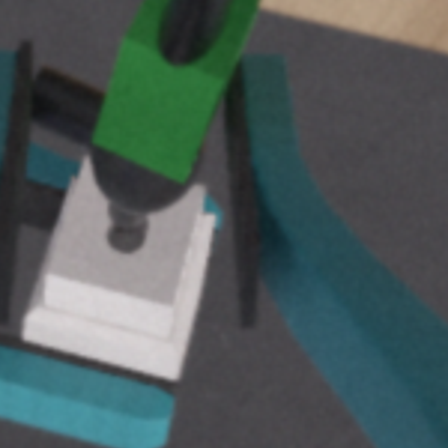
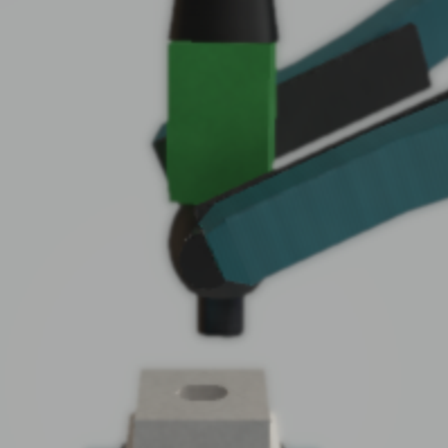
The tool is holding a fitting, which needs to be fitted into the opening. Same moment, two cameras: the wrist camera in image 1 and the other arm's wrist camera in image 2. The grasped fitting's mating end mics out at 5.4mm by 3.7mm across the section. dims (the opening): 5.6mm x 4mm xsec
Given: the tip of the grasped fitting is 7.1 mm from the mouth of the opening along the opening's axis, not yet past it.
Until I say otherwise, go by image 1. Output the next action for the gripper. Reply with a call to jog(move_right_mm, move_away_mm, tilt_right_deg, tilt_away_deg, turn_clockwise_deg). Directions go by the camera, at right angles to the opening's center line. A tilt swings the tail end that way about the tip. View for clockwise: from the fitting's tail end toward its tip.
jog(0.3, 1.9, -6, 1, -8)

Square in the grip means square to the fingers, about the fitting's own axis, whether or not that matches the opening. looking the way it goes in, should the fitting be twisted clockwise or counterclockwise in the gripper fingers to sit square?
counterclockwise

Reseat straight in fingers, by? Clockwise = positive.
-22°
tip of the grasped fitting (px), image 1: (128, 205)
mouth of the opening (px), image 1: (128, 229)
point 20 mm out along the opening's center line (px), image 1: (144, 111)
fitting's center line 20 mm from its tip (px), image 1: (170, 87)
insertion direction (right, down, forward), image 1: [-0.08, 0.68, 0.73]
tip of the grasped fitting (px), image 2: (220, 333)
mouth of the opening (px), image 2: (202, 392)
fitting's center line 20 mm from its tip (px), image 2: (222, 146)
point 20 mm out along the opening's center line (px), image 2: (202, 218)
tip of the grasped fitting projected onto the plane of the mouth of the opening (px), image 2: (219, 392)
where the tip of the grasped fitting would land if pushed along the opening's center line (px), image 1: (123, 245)

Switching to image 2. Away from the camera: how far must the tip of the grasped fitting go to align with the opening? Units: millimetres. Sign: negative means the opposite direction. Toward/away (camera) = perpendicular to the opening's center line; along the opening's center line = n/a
0.0

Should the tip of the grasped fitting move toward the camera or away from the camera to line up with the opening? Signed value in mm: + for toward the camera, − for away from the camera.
0.0
